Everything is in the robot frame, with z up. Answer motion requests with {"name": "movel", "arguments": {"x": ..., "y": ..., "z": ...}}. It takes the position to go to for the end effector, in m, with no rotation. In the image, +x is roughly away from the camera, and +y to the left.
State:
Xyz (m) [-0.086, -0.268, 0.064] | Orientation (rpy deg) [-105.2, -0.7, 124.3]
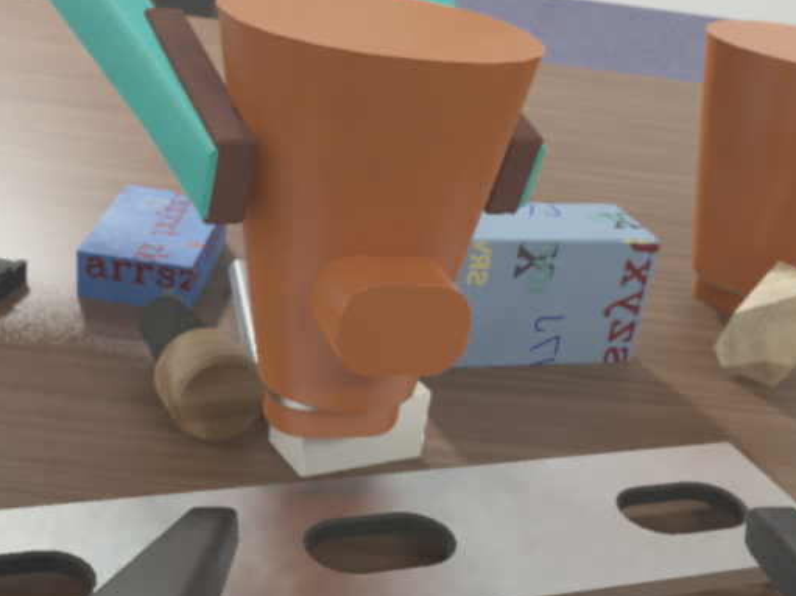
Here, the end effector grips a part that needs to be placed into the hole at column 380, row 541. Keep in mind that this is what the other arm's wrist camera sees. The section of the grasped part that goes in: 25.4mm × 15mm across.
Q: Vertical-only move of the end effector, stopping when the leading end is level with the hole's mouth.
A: {"name": "movel", "arguments": {"x": -0.086, "y": -0.268, "z": 0.057}}

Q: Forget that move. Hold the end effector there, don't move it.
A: {"name": "movel", "arguments": {"x": -0.086, "y": -0.268, "z": 0.064}}
